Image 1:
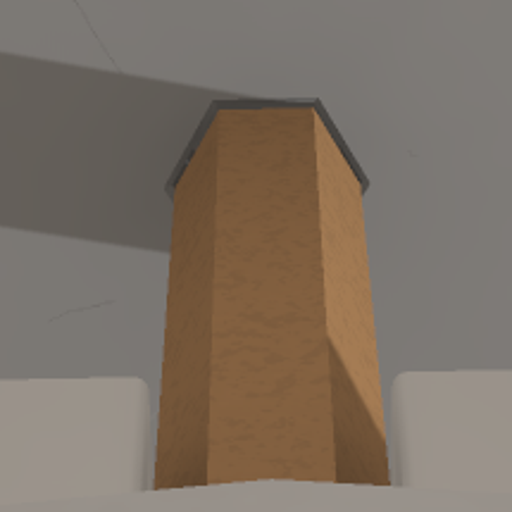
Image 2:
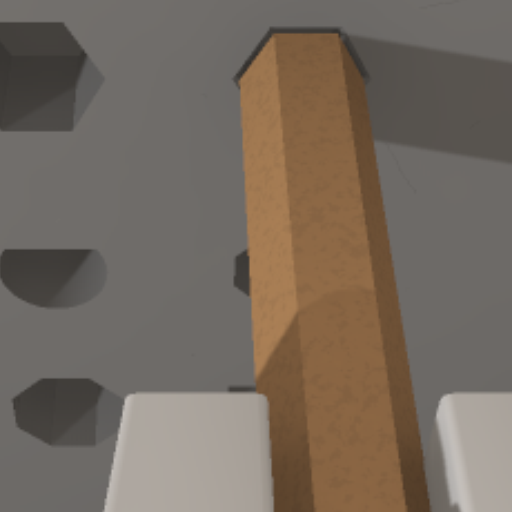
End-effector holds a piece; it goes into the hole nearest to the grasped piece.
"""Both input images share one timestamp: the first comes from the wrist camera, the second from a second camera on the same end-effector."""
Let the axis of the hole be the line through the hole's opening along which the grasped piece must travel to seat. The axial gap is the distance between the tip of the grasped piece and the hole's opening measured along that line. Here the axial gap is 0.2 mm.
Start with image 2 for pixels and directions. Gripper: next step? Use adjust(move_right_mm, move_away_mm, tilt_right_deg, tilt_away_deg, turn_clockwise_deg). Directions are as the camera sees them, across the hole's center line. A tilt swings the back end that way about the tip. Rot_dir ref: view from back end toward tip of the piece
adjust(0.0, 0.0, 0, 0, 0)
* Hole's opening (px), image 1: (266, 185)
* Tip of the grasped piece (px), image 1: (267, 186)
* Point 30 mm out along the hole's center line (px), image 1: (269, 377)
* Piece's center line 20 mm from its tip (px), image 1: (269, 307)
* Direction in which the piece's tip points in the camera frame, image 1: [0.03, -0.52, 0.85]
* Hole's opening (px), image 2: (301, 79)
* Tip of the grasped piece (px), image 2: (301, 80)
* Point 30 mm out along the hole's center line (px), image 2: (325, 301)
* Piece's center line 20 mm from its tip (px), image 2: (316, 219)
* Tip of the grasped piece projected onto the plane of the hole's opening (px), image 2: (301, 79)
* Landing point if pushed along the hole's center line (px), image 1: (267, 185)
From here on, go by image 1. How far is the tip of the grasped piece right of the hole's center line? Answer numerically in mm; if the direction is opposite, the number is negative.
0.0
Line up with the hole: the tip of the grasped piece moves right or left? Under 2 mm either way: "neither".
neither
